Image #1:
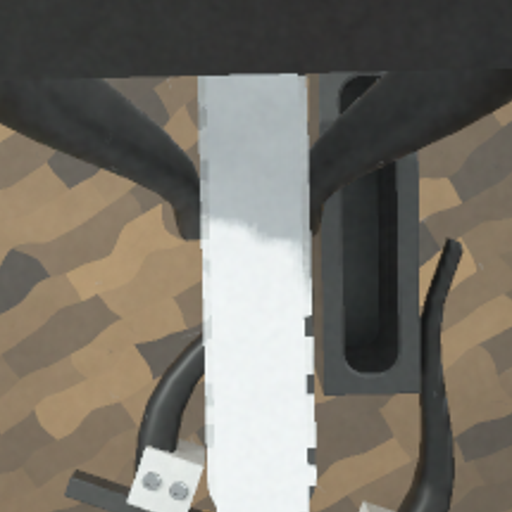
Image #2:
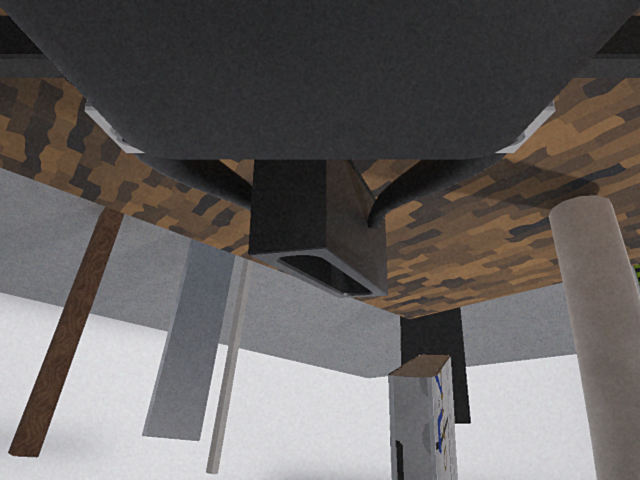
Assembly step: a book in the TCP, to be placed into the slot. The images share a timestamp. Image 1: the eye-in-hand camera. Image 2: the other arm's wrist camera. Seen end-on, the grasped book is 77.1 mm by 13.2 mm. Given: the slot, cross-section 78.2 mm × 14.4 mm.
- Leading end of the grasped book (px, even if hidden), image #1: [241, 228]
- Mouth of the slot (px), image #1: [370, 226]
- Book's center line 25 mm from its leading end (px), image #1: [243, 225]
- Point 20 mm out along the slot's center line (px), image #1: [380, 232]
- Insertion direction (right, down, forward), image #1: [0.00, -0.09, 1.00]
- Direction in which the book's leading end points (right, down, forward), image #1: [-0.02, 0.00, 1.00]
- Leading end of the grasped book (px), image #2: [425, 363]
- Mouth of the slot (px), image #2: [333, 280]
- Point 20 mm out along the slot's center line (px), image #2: [333, 331]
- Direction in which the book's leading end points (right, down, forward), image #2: [0.00, -0.98, 0.20]
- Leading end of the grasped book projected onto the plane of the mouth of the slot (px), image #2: [420, 276]
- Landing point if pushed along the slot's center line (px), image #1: [242, 220]
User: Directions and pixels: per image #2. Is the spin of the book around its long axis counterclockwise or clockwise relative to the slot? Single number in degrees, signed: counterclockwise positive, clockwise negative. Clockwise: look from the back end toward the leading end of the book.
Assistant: 0
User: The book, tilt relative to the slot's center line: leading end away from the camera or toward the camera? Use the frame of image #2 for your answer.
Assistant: Toward
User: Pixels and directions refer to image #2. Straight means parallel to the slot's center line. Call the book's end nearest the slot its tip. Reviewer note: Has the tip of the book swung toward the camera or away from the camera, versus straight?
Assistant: The tip has swung 6° toward the camera.
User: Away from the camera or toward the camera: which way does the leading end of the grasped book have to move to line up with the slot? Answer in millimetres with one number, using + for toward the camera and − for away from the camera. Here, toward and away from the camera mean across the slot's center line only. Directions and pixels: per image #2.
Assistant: -4.8
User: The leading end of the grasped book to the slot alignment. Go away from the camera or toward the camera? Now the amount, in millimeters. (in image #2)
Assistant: 4.8 mm away
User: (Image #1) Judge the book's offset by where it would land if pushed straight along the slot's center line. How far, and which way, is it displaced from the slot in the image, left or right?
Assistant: 33.2 mm left
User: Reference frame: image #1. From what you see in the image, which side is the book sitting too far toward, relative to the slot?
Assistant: The left
